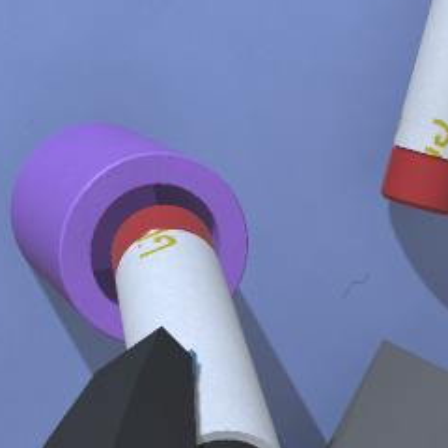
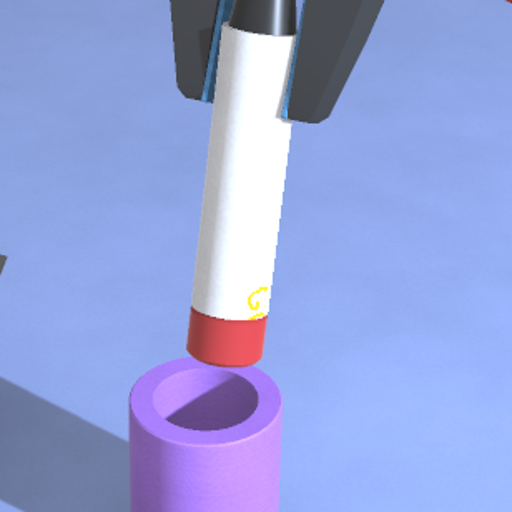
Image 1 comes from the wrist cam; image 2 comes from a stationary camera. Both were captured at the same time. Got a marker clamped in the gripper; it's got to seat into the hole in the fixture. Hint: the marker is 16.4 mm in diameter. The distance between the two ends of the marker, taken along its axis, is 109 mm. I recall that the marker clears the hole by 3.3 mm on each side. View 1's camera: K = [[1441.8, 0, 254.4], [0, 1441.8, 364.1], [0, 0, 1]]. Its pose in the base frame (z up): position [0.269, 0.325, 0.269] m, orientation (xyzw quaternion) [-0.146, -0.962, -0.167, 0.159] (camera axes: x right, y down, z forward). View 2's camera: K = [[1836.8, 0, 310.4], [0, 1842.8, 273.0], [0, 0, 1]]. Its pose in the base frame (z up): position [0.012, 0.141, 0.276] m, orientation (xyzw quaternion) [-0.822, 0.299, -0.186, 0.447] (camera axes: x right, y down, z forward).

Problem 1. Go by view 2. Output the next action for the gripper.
Swing the marker's tail end 6° left and 15° to the near side, pivoting on its leading end. Move the marker 3.7 mm left. Then push it straight in.
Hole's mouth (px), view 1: (156, 251)
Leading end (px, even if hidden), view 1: (162, 250)
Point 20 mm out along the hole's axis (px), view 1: (194, 277)
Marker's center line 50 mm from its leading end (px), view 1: (200, 404)
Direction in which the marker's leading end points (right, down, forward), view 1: [-0.15, -0.47, 0.87]
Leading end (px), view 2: (223, 355)
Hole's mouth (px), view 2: (205, 398)
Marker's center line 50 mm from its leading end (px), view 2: (250, 126)
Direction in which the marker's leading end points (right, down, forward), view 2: [-0.13, 0.95, 0.29]
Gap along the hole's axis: 12.3 mm
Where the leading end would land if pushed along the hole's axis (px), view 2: (223, 402)
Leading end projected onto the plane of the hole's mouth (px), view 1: (140, 235)

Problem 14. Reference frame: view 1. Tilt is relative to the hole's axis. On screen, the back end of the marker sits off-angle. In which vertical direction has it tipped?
Down

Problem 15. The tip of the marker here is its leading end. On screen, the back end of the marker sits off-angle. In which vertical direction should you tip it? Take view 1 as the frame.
Up
